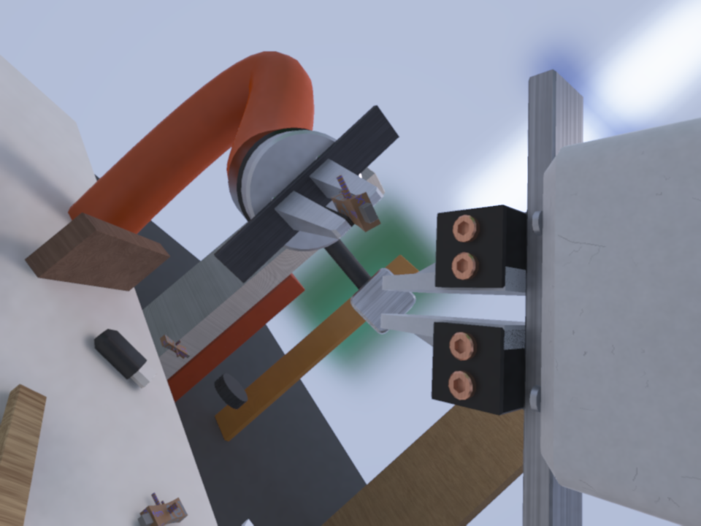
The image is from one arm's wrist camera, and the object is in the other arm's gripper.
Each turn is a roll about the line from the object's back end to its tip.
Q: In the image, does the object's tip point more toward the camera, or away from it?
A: toward
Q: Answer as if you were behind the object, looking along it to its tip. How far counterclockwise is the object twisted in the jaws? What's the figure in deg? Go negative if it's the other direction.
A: 15
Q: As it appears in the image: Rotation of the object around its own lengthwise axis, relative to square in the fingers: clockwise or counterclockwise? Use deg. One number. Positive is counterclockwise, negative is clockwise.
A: -15
